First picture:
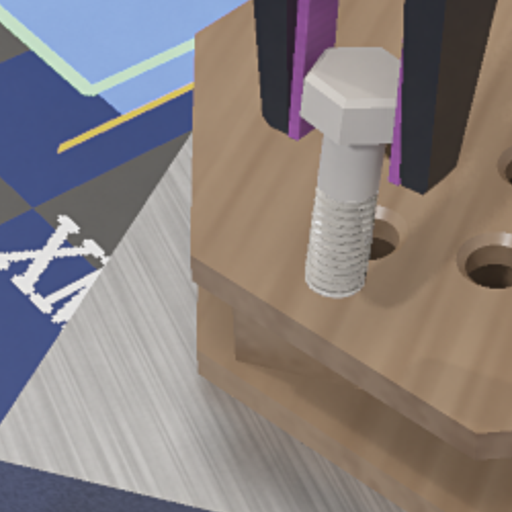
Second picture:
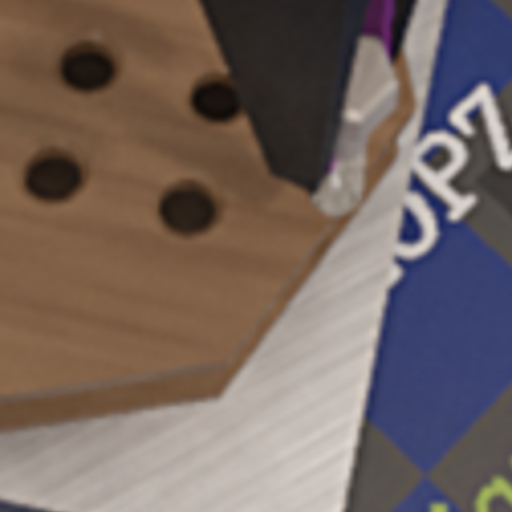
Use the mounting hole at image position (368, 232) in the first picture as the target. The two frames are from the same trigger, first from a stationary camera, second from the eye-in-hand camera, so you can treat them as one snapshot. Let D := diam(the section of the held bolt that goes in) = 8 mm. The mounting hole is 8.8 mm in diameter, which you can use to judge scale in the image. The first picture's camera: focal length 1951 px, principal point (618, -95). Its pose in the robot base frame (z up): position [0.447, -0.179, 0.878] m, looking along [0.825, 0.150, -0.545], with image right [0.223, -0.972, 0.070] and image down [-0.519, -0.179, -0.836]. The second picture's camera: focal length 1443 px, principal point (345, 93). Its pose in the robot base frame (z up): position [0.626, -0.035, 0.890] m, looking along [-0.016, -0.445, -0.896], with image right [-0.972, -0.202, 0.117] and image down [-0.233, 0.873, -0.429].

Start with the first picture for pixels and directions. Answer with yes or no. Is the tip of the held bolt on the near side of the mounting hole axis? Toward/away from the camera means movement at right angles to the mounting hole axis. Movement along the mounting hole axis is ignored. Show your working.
The first picture: lower end at (334, 279), mounting hole at (368, 232)
The second picture: lower end at (335, 191), mounting hole at (187, 203)
Let g be the gap along the axis, d the offset away from the first picture's camera, and s the offset to the right in the first picture
s ≈ -4.5 mm
In the first picture it looks -5.9 mm out along the axis: 0.73 g + 0.68 d + 0.01 s = -5.9
In the second picture it looks 21.0 mm across the axis (right is positive): -0.99 d - 0.14 s = 21.0
Solving: g = 11.1 mm, d = -20.6 mm
=> Yes
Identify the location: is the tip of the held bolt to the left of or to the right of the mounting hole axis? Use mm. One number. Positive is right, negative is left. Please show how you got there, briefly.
Lower end at (334, 279), mounting hole at (368, 232)
Gap along the axis ≈ 11.0 mm
Pushed straight in, it lands at (335, 340)
Its miss has a component of 33.3 px left
Scale that way ≈ 7.41 px/mm
Offset = 33.3 / 7.41 = 4.5 mm
=> -4.5
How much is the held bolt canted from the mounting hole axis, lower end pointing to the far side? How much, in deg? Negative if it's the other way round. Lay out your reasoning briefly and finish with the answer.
Lower end at (334, 279)
30 mm back along its center line: (362, 87)
If it were straight, that would be at (332, 96)
The difference has a component of 10.6 px to the far side
At about 5.19 px/mm, that's 10.6 / 5.19 = 2.0 mm
Its rear end leans asin(2.0 / 30) = 4° that way, so its lower end points to the near side
=> -4
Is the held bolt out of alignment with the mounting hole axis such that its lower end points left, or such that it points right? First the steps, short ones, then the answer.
Lower end at (334, 279)
30 mm back along its center line: (362, 87)
If it were straight, that would be at (332, 96)
The difference has a component of 29.8 px right
At about 8.35 px/mm, that's 29.8 / 8.35 = 3.6 mm
Its rear end leans asin(3.6 / 30) = 7° that way, so its lower end points left
=> Left
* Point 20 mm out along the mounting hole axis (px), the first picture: (368, 122)
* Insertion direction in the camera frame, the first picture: [-0.07, 0.84, 0.54]
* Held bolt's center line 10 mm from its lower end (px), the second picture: (337, 157)
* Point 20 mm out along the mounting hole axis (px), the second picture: (190, 150)
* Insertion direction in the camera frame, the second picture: [-0.12, 0.43, 0.90]
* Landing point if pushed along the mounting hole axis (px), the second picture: (326, 219)
